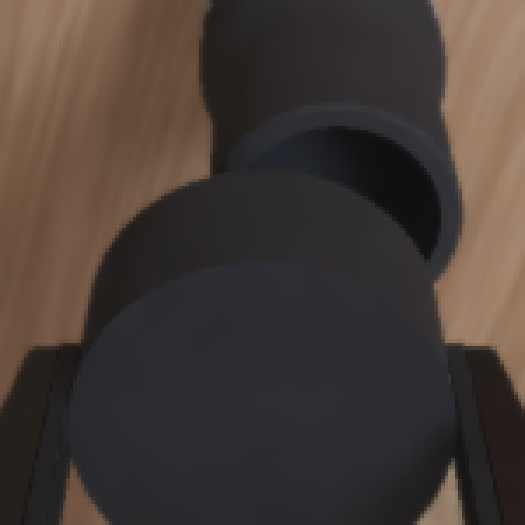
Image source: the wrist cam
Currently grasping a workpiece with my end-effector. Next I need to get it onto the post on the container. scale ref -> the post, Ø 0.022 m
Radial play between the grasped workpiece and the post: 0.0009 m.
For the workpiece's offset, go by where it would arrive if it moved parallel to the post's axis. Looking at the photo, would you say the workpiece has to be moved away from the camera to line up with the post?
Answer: No
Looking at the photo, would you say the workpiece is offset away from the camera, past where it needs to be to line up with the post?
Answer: Yes
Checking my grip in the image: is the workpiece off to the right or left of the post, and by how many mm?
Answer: Left, 6 mm
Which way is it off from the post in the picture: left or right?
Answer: Left
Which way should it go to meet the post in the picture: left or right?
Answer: Right
